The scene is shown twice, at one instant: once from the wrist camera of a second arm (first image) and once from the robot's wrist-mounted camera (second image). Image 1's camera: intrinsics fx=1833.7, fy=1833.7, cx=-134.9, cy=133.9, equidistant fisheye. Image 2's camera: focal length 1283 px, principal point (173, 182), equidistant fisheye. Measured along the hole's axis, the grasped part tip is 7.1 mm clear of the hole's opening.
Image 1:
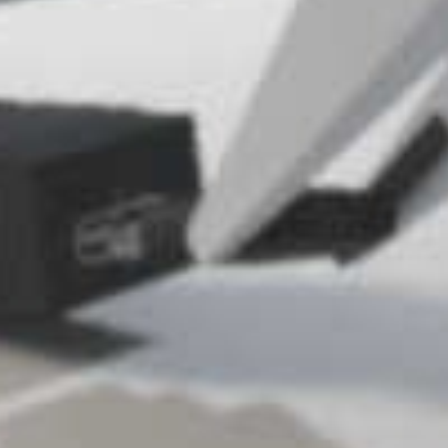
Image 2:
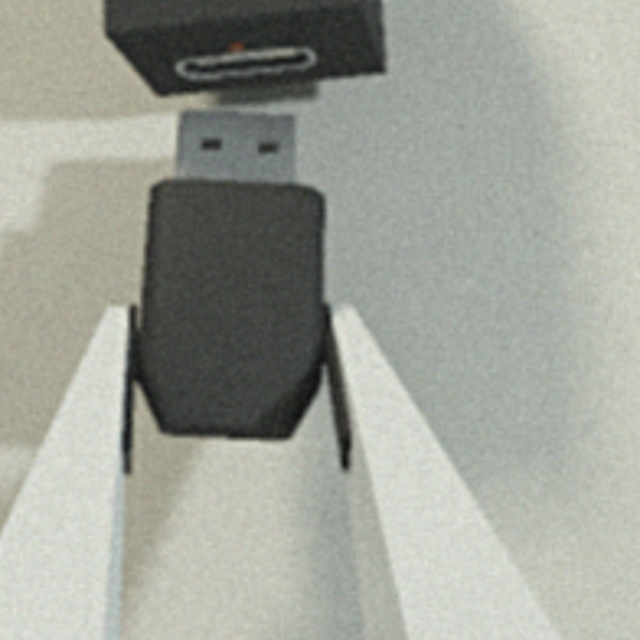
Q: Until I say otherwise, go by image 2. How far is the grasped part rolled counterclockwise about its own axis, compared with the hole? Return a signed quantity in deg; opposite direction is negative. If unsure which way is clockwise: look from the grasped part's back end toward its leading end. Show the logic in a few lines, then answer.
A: Across its leading end, its midline runs from (177, 116) to (303, 123)
Matched to the hole, that would run from (179, 125) to (302, 115)
So it's rolled about 15° clockwise
Final answer: -15
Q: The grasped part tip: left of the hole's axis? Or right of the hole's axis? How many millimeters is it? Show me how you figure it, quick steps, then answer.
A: Leading end at (240, 120), hole at (245, 63)
Gap along the axis ≈ 7.1 mm
Pushed straight in, it lands at (239, 67)
Its miss has a component of 6.8 px left
Scale that way ≈ 7.96 px/mm
Offset = 6.8 / 7.96 = 0.9 mm
Final answer: Left, 0.9 mm
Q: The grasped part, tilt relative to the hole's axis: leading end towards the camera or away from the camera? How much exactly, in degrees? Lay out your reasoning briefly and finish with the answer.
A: If it were straight, the grasped part would be seen about 70° from end-on
It's seen about 60° from end-on
Its back end leans 70 - 60 = 10° towards the camera, so its leading end points away from the camera
Final answer: Away, 10 degrees
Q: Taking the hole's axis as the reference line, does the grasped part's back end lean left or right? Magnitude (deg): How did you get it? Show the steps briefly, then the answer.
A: Leading end at (240, 120)
30 mm back along its center line: (230, 348)
If it were straight, that would be at (245, 359)
The difference has a component of 14.9 px left
At about 8.6 px/mm, that's 14.9 / 8.6 = 1.7 mm
Its back end leans asin(1.7 / 30) = 3° that way, so its leading end points right
Final answer: Left, 3 degrees
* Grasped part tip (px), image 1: (151, 243)
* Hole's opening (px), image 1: (123, 229)
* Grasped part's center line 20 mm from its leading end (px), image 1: (246, 229)
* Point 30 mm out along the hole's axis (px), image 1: (274, 249)
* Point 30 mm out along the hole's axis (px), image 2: (251, 299)
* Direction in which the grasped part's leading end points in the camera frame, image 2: [0.06, -0.89, 0.45]
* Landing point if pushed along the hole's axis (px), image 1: (118, 238)
